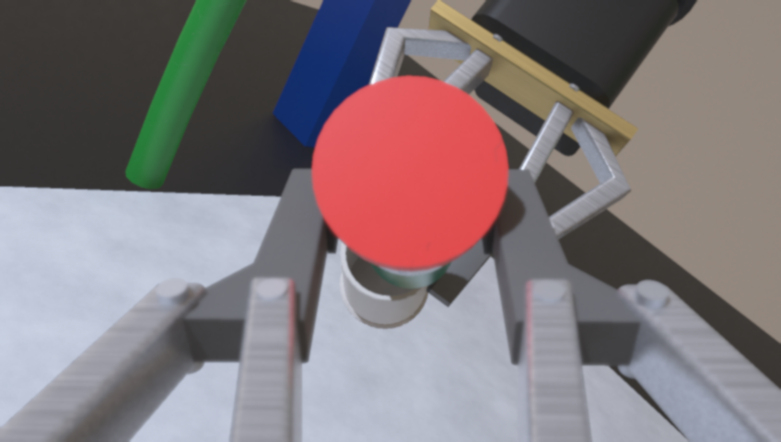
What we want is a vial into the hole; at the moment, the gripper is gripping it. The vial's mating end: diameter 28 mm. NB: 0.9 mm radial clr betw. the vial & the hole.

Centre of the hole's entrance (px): x=389, y=252
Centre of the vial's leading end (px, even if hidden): x=410, y=244
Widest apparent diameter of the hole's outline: 88 px
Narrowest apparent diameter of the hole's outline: 84 px
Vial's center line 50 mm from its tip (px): x=410, y=218
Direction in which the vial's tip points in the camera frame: [0.03, 0.16, 0.99]
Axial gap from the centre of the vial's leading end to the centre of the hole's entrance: 17.2 mm
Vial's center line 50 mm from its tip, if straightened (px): x=424, y=187
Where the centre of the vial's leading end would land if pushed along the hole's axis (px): x=407, y=258

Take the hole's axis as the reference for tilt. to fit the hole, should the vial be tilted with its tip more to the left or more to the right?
left

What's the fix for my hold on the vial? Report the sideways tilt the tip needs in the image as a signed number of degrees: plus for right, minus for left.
-2°

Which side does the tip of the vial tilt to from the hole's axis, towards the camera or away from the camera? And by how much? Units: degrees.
Away, 10 deg

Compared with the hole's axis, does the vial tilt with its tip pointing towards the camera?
No

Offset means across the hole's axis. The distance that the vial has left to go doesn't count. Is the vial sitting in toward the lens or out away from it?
in

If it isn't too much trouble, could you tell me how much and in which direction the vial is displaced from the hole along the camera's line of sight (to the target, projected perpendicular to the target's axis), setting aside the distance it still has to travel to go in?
0.8 mm toward the camera
